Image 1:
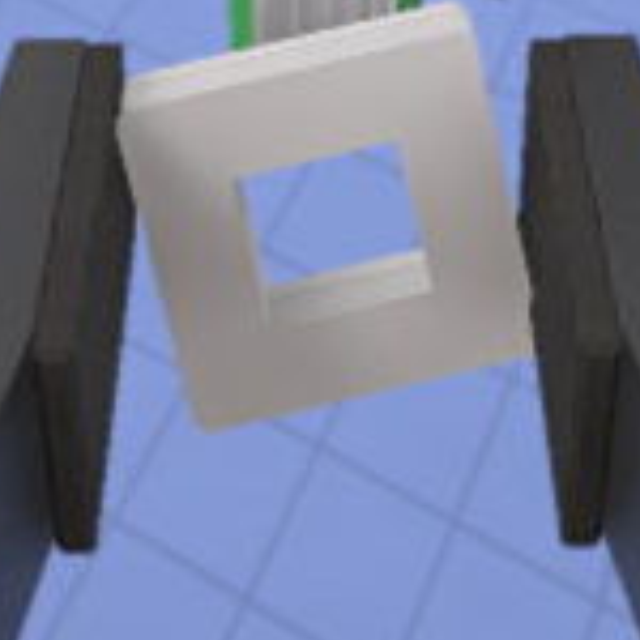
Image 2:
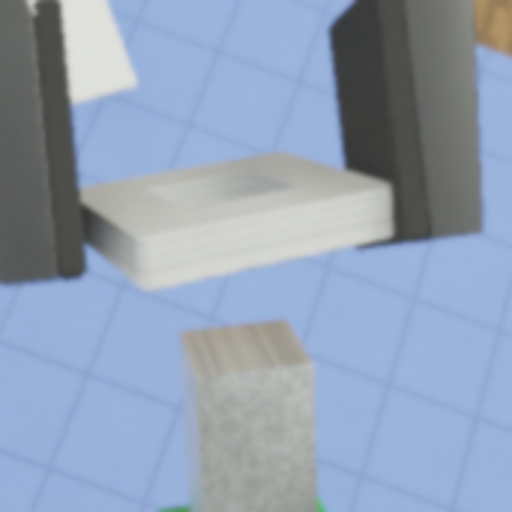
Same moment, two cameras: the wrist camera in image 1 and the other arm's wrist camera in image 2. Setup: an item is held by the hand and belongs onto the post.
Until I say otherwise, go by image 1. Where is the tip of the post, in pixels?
[325, 58]
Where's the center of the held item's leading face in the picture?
[329, 195]
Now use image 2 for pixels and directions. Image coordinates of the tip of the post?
[243, 346]
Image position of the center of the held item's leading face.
[225, 235]
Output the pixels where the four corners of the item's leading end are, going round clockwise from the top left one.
[70, 234], [285, 192], [399, 236], [144, 293]
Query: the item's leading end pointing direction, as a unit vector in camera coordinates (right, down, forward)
[0.10, 0.97, 0.22]
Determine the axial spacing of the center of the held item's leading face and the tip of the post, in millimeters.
9.2
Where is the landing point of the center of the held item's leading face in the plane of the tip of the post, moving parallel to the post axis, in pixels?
[229, 323]
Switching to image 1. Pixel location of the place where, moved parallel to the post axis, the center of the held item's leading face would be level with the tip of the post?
[328, 134]
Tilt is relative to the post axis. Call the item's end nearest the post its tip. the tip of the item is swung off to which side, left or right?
left
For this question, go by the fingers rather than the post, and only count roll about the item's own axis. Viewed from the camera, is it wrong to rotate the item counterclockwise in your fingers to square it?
Yes
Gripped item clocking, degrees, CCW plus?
+12.3°
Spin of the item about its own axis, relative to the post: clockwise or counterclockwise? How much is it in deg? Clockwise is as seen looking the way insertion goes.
12.4° counterclockwise
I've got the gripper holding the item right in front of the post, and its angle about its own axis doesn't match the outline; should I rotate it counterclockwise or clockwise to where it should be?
Rotate it 12.4° clockwise.
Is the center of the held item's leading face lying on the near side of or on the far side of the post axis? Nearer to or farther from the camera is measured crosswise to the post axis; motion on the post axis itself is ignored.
Far side
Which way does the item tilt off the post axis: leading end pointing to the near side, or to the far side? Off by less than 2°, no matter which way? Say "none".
Near side
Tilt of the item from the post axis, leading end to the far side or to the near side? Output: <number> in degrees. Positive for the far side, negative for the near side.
-3.6
